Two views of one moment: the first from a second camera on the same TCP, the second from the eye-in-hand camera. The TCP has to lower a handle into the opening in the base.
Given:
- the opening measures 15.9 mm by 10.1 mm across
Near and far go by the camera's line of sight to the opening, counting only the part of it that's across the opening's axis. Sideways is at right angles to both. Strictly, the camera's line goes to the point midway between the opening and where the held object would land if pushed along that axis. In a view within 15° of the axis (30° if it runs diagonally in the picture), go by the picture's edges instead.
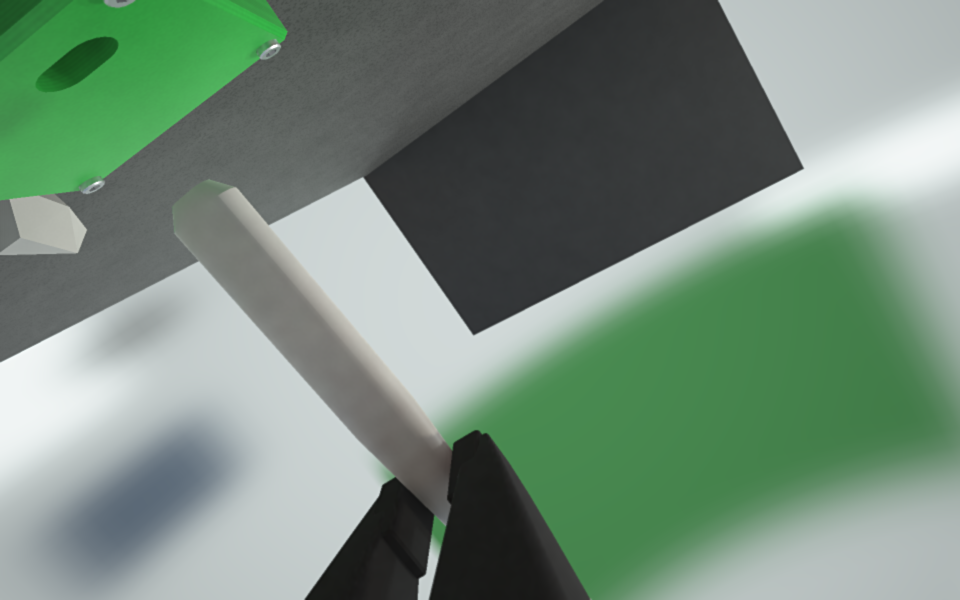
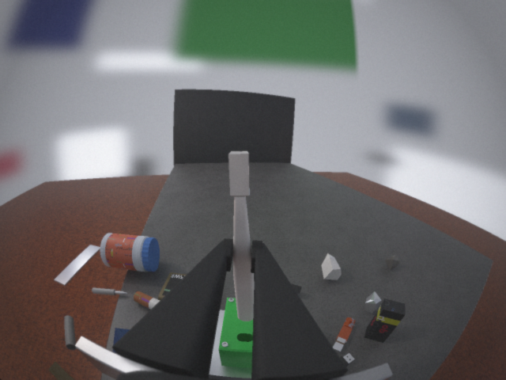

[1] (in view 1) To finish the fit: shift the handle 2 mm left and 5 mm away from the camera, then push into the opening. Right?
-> No. That move goes the wrong way. Tilt the handle's back end 3° left, pivoting on its leading end. Shift the handle 2 mm left and 5 mm toward the camera. Then guide it straight in.
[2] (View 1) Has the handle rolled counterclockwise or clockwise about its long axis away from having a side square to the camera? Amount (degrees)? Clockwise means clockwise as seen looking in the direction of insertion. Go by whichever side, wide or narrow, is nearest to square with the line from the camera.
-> 26° counterclockwise
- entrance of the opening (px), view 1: [77, 65]
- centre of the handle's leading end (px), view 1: [191, 193]
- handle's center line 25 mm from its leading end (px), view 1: [279, 296]
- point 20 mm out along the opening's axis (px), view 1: [155, 164]
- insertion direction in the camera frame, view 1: [-0.55, -0.81, -0.21]
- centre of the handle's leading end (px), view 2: [246, 318]
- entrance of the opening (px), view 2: [245, 337]
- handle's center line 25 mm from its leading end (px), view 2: [245, 301]
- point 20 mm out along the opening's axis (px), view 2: [245, 327]
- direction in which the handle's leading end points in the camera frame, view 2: [0.01, 0.96, 0.28]
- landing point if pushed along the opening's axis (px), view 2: [245, 333]
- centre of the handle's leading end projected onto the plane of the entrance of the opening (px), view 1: [95, 70]
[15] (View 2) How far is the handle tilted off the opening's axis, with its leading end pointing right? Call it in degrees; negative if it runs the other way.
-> 3
